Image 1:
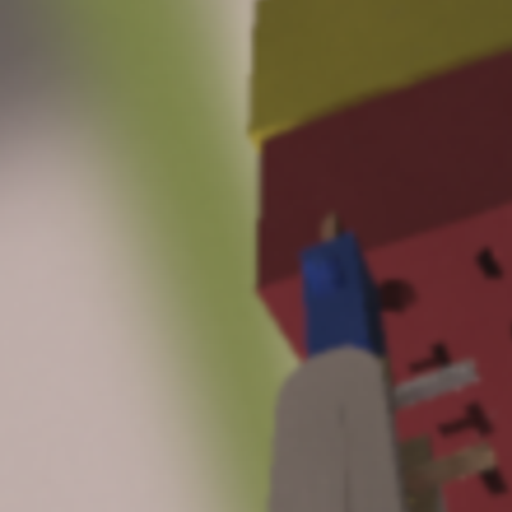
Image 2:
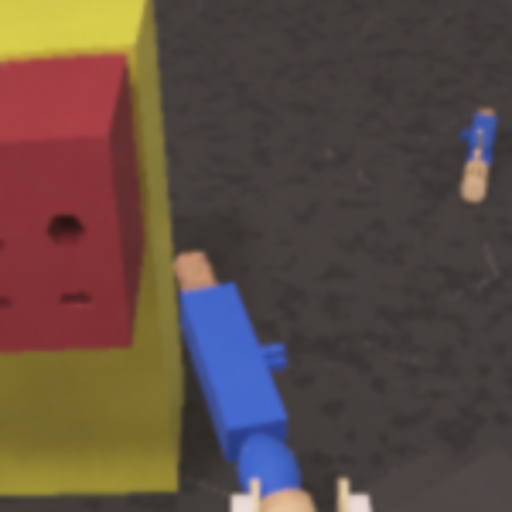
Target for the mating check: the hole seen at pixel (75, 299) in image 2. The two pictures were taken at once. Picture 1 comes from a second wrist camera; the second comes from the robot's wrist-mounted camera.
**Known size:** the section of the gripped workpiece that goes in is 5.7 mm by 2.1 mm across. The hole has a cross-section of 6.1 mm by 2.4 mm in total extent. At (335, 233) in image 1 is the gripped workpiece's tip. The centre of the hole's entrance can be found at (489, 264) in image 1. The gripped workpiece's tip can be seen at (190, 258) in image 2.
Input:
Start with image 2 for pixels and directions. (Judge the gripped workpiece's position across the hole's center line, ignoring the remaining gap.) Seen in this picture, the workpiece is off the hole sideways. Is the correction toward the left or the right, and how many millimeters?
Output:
Toward the left, 18.1 mm
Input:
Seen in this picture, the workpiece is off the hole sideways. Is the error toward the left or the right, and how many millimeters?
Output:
Toward the right, 18.1 mm
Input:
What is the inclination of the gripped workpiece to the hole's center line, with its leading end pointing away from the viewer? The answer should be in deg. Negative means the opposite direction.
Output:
-5
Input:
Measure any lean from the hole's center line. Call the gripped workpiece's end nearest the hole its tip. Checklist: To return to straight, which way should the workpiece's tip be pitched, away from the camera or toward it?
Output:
The tip should be pitched 5° away from the camera.
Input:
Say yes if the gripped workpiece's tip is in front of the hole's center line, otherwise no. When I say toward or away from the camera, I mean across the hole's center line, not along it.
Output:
Yes
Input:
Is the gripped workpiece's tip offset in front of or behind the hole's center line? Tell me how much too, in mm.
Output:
18.2 mm in front
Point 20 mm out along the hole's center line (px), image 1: (502, 364)
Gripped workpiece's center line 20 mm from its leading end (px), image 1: (343, 299)
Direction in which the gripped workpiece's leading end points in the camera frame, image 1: [-0.01, -0.46, 0.89]
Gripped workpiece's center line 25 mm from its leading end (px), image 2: (229, 364)
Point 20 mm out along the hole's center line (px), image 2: (61, 368)
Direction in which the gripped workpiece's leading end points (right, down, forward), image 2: [-0.25, -0.75, 0.61]
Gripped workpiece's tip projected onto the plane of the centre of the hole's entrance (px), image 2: (192, 226)
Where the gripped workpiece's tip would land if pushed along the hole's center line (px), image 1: (334, 184)
